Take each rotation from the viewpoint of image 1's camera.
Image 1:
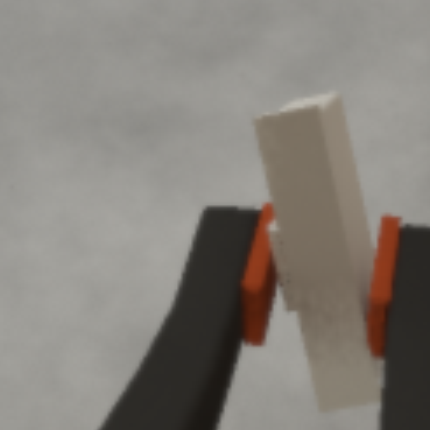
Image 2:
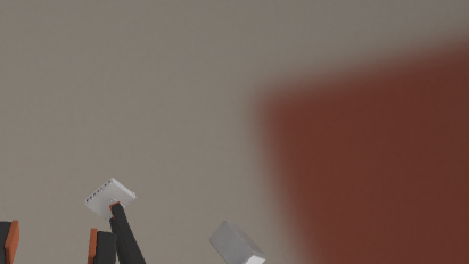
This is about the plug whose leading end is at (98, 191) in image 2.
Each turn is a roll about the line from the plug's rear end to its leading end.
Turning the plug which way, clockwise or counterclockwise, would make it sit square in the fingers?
Clockwise
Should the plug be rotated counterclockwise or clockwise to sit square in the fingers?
Clockwise
